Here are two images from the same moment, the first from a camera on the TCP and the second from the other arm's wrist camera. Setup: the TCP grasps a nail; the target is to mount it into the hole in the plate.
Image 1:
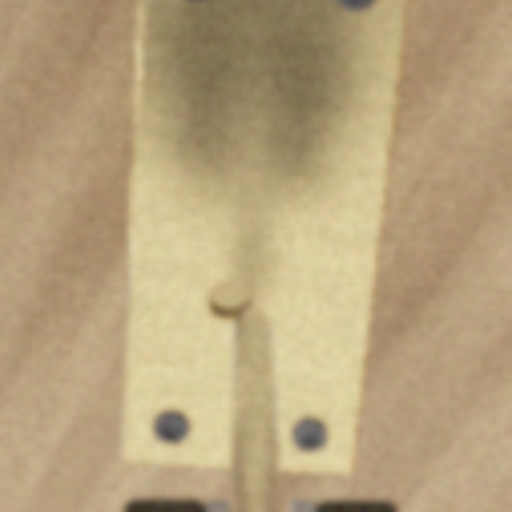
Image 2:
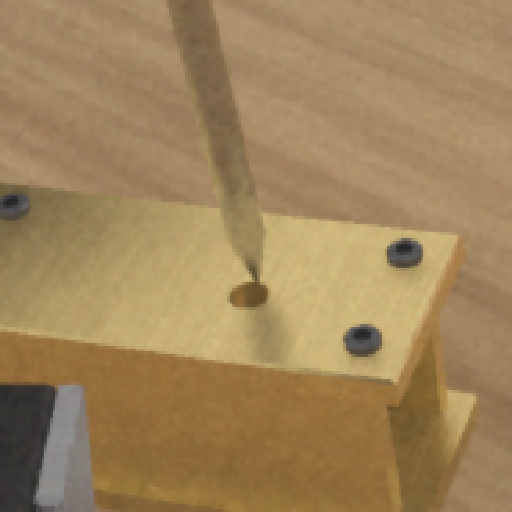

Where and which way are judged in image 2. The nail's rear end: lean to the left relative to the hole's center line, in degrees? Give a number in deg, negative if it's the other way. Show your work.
Tip at (257, 281)
30 mm back along its center line: (202, 55)
If it were straight, that would be at (210, 55)
The difference has a component of 7.5 px to the left
At about 9.53 px/mm, that's 7.5 / 9.53 = 0.8 mm
Its rear end leans asin(0.8 / 30) = 2° that way, so its tip points to the right
Answer: +2

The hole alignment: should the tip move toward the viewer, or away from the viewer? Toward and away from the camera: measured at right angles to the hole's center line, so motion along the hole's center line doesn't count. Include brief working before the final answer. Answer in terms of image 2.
Image 2: tip at (257, 281), hole at (249, 295)
Image 1: tip at (252, 303), hole at (229, 300)
Let g be the gap along the axis, d the offset away from image 2's camera, and s the offset to the right in image 2
s ≈ 1.3 mm
In image 2 it looks 1.5 mm out along the axis: 0.79 g + 0.62 d = 1.5
In image 1 it looks 2.5 mm across the axis (right is positive): 0.9 d + 0.44 s = 2.5
Solving: g = 0.2 mm, d = 2.1 mm
Answer: Toward

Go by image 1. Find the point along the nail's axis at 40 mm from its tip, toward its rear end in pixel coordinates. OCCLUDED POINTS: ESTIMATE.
(255, 492)

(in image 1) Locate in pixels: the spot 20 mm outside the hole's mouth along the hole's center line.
(227, 390)

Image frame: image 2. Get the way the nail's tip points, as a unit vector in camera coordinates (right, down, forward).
[0.12, 0.66, 0.74]

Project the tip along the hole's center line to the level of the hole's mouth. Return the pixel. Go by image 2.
(257, 282)

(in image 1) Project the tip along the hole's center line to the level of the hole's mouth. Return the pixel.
(252, 303)

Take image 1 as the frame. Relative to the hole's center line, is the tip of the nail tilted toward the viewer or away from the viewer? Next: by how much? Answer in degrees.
Away, 2°

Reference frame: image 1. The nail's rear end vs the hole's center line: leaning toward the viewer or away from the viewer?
Toward
